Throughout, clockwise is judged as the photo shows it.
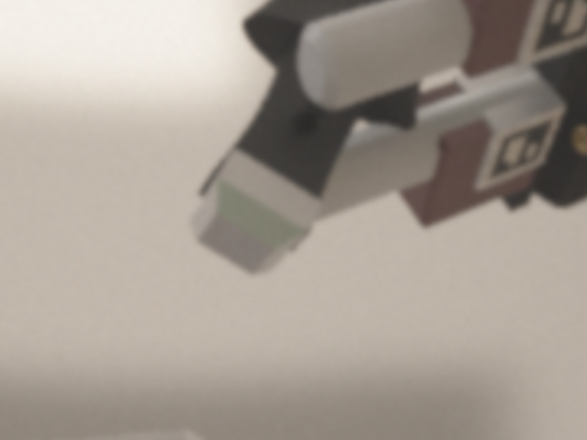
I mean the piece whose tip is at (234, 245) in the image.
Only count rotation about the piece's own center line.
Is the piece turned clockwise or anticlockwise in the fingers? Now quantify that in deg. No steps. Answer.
19.5° clockwise
